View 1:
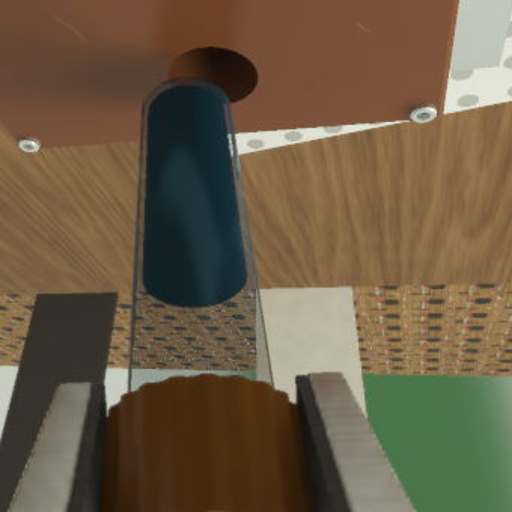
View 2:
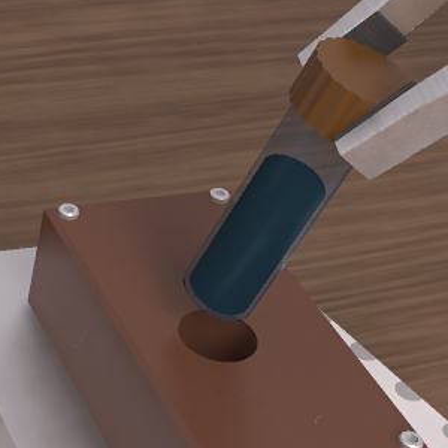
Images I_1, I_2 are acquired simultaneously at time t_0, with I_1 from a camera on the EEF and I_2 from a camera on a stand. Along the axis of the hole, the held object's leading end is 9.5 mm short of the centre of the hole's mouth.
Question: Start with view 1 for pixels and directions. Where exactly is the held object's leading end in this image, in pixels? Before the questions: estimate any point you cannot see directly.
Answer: (186, 110)

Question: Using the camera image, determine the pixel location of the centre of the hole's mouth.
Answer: (212, 77)

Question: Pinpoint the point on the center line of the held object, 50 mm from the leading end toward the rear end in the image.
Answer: (196, 311)

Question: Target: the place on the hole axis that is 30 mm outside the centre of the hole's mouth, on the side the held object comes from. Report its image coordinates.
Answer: (205, 188)

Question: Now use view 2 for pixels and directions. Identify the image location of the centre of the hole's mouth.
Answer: (217, 335)

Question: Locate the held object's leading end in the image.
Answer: (216, 294)

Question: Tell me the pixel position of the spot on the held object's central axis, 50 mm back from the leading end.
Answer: (305, 161)

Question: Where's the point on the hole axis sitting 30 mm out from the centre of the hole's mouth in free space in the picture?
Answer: (241, 247)

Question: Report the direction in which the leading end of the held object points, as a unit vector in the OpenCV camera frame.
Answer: [-0.35, 0.72, 0.60]

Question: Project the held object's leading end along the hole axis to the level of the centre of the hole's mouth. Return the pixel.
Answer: (209, 321)

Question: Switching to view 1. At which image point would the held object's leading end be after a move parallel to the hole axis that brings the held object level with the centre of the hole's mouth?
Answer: (189, 79)

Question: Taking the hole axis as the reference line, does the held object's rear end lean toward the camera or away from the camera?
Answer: Toward

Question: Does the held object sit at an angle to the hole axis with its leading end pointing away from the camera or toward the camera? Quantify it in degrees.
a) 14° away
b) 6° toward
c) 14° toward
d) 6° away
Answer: a

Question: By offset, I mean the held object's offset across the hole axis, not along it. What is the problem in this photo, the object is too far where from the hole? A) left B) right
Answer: A

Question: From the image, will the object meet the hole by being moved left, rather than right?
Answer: No

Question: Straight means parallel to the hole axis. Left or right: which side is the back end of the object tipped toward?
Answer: Right

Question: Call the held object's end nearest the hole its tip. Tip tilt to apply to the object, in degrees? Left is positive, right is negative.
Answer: -6°

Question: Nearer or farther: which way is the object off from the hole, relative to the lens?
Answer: Farther
